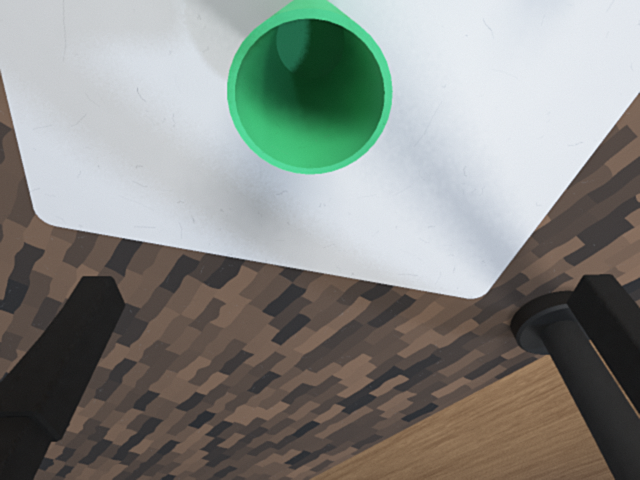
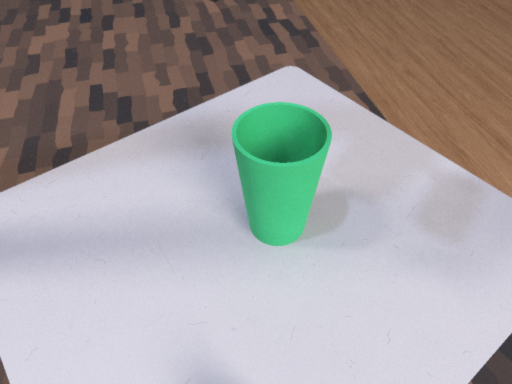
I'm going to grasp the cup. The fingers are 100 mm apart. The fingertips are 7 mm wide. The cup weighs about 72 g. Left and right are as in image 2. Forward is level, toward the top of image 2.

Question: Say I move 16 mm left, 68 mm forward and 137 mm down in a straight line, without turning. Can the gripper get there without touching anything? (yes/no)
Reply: yes
